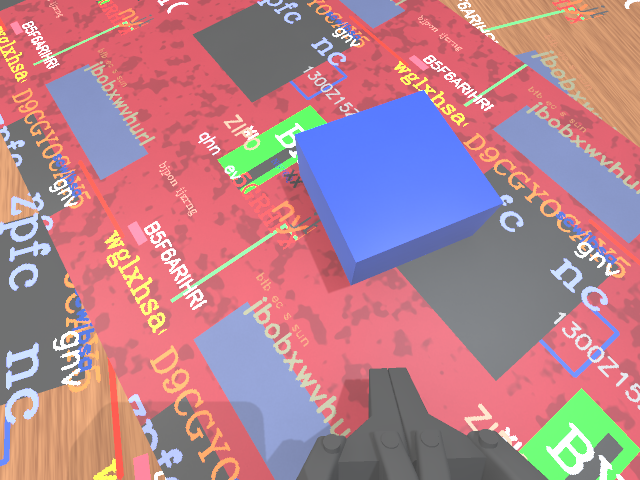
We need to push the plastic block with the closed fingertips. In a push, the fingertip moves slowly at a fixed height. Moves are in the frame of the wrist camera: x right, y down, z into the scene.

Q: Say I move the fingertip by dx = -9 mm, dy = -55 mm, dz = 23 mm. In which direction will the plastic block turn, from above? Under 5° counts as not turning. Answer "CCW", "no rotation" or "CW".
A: CW
